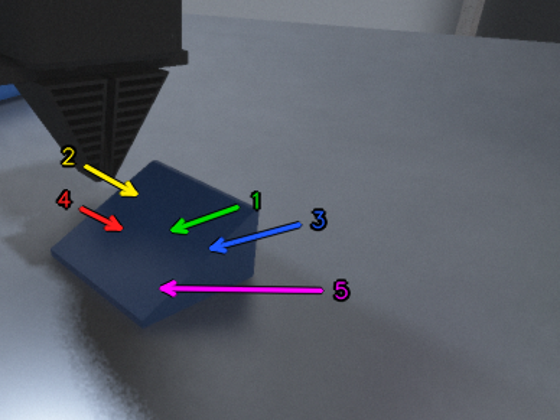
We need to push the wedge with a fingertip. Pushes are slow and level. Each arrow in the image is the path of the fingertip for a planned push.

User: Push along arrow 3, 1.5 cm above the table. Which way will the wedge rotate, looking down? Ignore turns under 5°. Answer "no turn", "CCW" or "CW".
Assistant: CW
